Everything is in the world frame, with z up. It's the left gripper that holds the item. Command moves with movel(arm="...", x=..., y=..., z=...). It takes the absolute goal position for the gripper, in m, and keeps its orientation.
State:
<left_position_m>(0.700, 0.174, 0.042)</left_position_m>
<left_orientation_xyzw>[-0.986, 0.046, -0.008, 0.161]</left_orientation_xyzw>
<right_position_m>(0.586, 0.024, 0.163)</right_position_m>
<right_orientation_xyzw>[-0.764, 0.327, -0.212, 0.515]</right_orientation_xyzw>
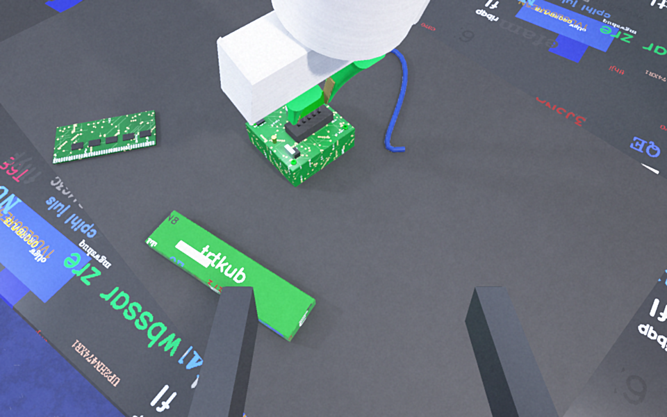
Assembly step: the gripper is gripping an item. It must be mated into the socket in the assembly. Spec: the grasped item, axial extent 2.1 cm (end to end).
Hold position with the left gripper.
movel(arm="left", x=0.700, y=0.174, z=0.042)
